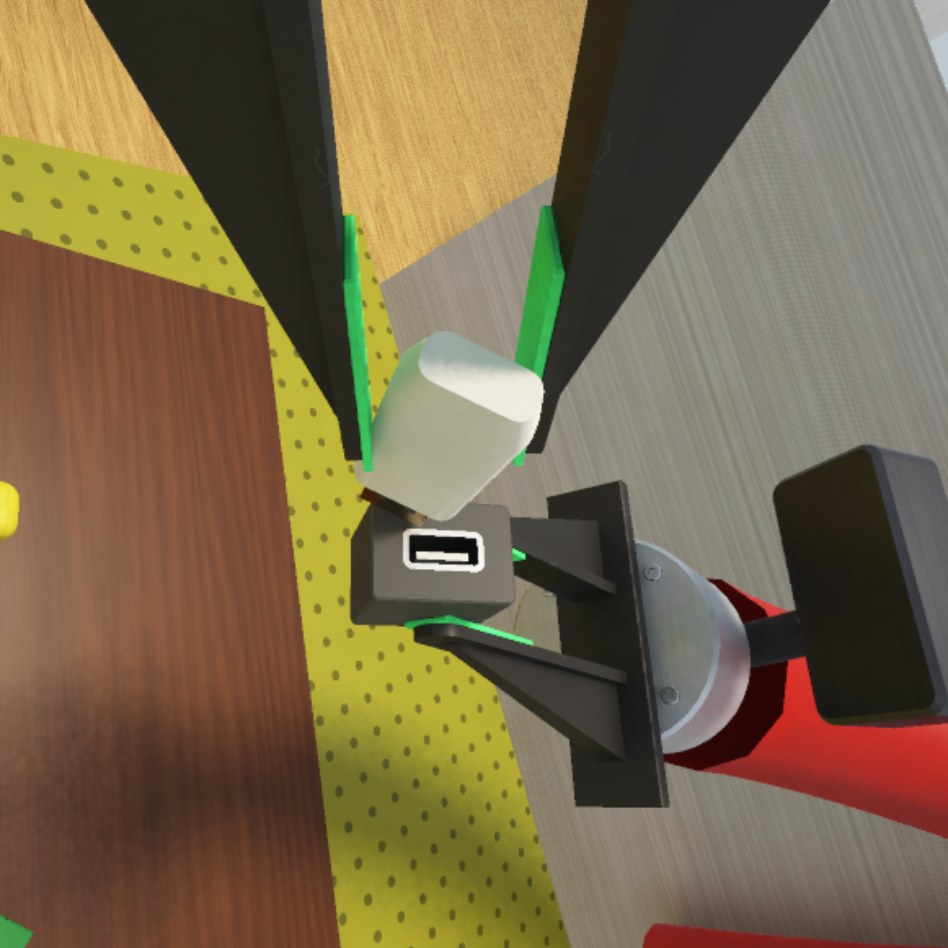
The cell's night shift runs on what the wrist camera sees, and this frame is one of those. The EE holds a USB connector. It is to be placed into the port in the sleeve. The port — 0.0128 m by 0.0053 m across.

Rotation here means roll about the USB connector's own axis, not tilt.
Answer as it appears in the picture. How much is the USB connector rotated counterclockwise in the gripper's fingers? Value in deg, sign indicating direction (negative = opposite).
-25

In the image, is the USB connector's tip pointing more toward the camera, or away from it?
Away
